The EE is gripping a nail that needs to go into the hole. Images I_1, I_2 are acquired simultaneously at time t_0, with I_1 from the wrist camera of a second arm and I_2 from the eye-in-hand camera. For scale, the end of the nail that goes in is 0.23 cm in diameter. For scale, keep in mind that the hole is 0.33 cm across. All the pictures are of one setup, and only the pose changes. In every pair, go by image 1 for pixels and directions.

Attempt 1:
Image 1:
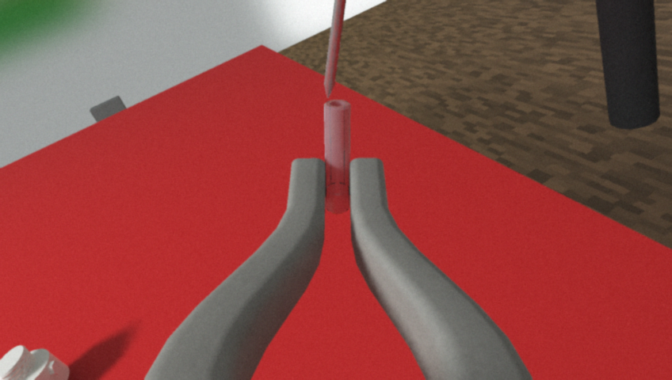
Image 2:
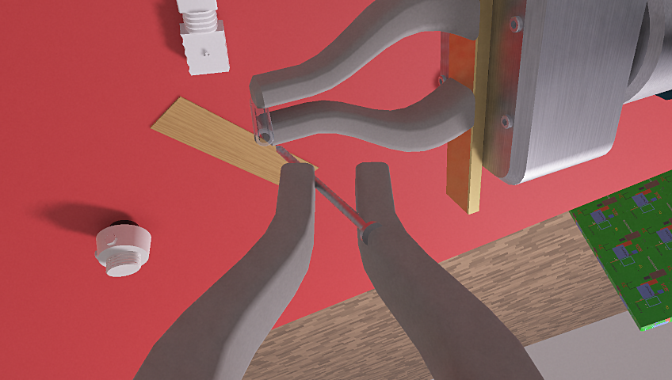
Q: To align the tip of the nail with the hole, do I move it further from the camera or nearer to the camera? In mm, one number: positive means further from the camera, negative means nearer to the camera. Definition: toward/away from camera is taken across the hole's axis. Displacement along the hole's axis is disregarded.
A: 2.9

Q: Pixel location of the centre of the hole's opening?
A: (337, 103)

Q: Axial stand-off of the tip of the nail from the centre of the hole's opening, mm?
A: 2.5 mm

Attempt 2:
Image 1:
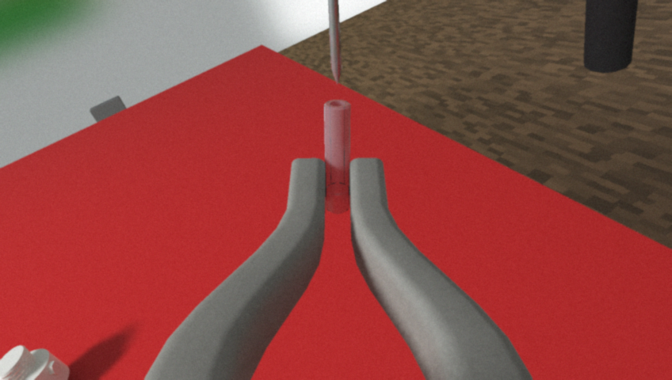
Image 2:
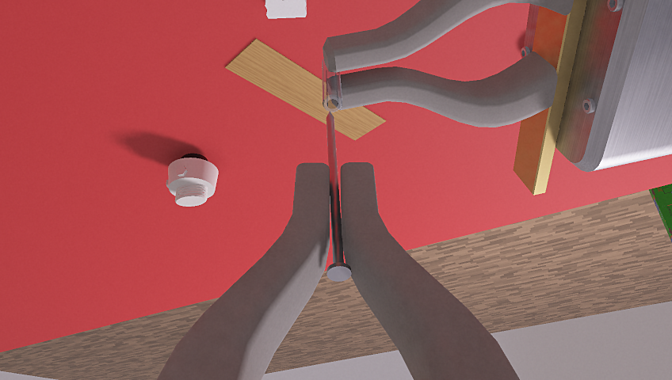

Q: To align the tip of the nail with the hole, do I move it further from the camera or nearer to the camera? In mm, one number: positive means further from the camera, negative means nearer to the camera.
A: -0.9

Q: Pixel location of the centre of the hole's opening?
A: (337, 103)

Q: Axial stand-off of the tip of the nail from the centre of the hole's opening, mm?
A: 4.2 mm

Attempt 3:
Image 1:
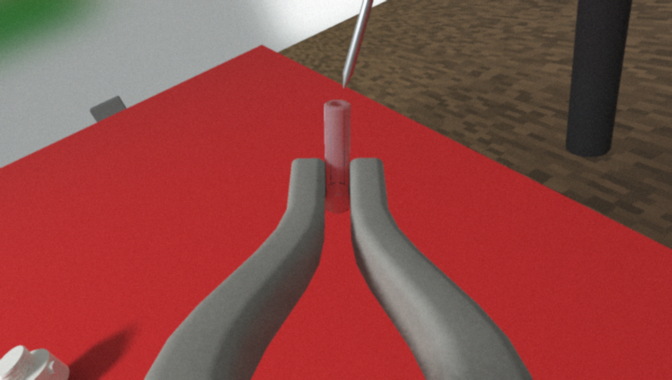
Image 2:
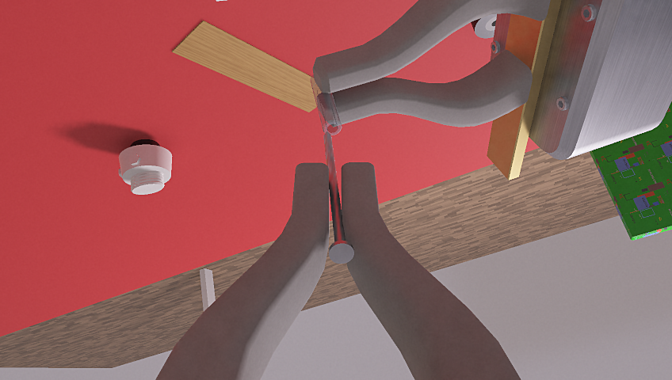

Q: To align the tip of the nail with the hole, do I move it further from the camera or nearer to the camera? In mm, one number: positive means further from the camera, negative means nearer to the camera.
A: -2.1

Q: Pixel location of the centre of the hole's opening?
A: (337, 103)

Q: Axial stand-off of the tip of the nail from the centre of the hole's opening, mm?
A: 2.9 mm

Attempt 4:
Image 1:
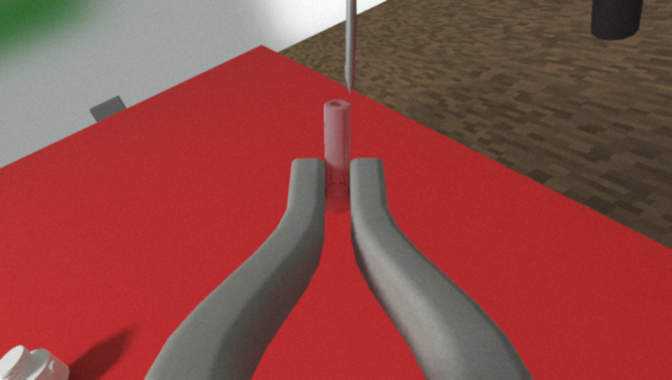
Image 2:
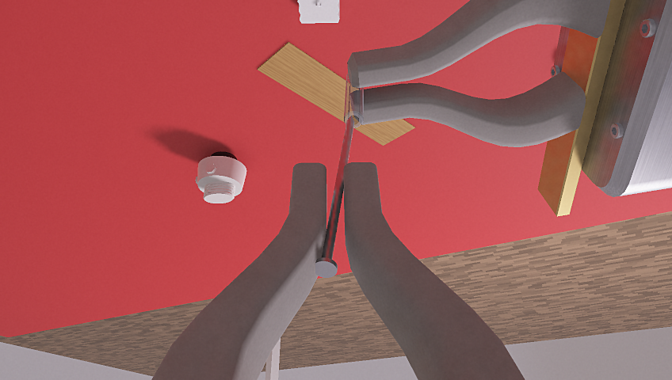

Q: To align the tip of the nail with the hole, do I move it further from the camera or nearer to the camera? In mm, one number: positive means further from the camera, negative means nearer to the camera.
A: -0.4

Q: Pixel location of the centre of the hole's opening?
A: (337, 103)

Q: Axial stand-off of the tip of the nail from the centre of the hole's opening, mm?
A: 2.3 mm
